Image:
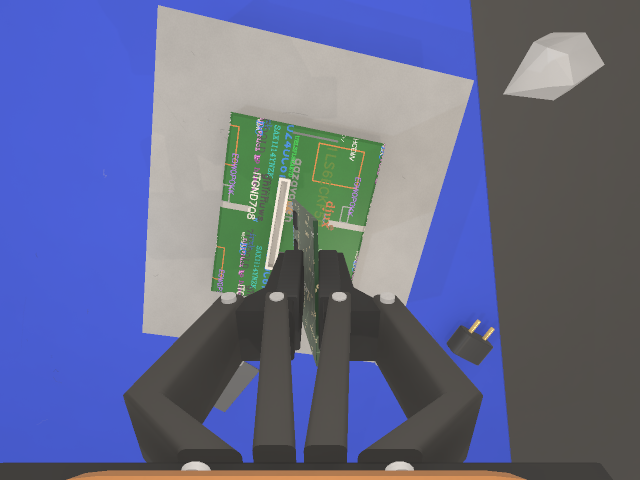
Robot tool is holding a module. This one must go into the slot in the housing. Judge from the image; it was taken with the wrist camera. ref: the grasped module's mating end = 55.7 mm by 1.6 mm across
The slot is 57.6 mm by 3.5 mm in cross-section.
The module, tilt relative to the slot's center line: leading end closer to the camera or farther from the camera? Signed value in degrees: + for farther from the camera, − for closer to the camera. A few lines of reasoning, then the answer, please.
Leading end at (295, 252)
50 mm back along its center line: (312, 287)
If it were straight, that would be at (294, 296)
The difference has a component of 10.3 px closer to the camera
At about 2.37 px/mm, that's 10.3 / 2.37 = 4.3 mm
Its back end leans asin(4.3 / 50) = 5° that way, so its leading end points farther from the camera
Answer: 5
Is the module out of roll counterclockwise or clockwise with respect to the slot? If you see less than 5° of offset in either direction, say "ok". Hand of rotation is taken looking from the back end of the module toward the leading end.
Counterclockwise
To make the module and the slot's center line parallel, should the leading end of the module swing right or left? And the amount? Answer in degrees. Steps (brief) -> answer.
Leading end at (295, 252)
50 mm back along its center line: (312, 287)
If it were straight, that would be at (294, 296)
The difference has a component of 16.6 px right
At about 2.61 px/mm, that's 16.6 / 2.61 = 6.4 mm
Its back end leans asin(6.4 / 50) = 7° that way, so its leading end points left
Answer: 7° right
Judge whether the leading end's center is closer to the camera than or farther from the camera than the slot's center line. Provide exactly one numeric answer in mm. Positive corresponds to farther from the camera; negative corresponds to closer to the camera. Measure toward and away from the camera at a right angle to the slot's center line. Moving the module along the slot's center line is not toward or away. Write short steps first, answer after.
Leading end at (295, 252), slot at (277, 226)
Gap along the axis ≈ 42.7 mm
Pushed straight in, it lands at (296, 229)
Its miss has a component of 1.2 px farther from the camera
Scale that way ≈ 1.5 px/mm
Offset = 1.2 / 1.5 = 0.8 mm
Answer: 0.8
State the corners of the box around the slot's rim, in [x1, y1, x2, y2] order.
[267, 181, 287, 267]
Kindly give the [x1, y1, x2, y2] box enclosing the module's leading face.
[292, 200, 298, 300]
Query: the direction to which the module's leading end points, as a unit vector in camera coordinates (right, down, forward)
[-0.20, -0.24, 0.95]
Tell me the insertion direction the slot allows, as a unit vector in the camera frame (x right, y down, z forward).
[-0.06, -0.31, 0.95]
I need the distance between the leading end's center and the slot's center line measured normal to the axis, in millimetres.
12.2
